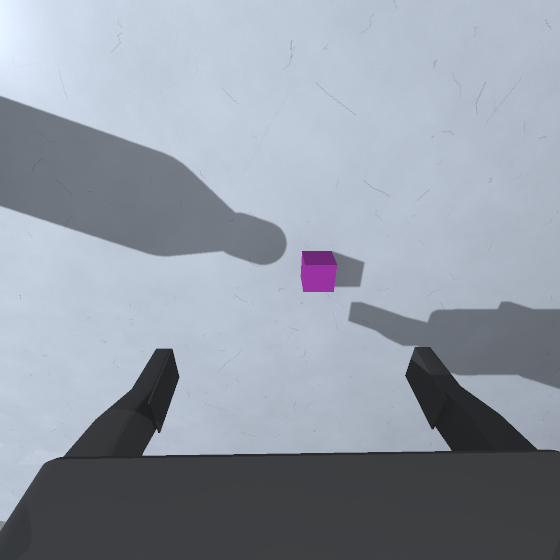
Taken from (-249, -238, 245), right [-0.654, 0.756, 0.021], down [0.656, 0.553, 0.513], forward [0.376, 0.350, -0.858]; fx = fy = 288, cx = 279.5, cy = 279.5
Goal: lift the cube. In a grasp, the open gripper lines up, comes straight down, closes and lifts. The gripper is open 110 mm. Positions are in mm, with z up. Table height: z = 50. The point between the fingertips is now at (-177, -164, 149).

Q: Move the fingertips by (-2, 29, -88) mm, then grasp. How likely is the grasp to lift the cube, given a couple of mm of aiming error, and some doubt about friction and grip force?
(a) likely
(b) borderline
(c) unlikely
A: a
